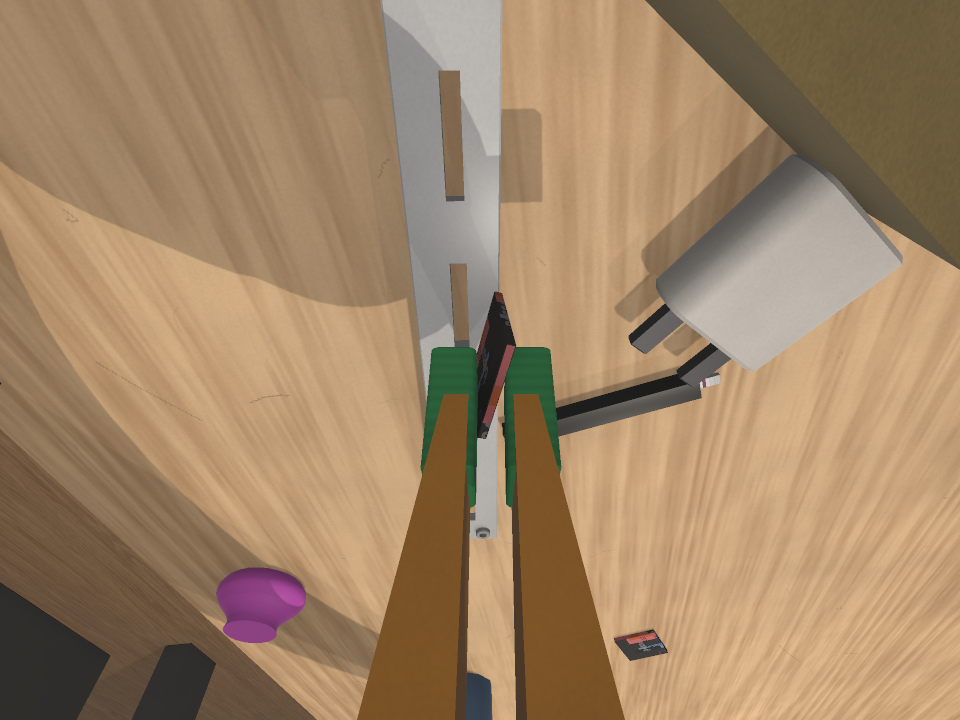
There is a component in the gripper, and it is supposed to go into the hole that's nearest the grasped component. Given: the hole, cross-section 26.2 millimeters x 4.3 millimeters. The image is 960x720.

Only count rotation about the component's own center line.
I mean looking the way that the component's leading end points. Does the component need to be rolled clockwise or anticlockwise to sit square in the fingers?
anticlockwise
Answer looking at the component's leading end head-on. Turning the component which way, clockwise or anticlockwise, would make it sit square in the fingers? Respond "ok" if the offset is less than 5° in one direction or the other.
clockwise
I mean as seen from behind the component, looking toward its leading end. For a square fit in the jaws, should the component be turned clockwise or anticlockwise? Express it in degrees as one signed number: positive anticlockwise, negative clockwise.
15.2
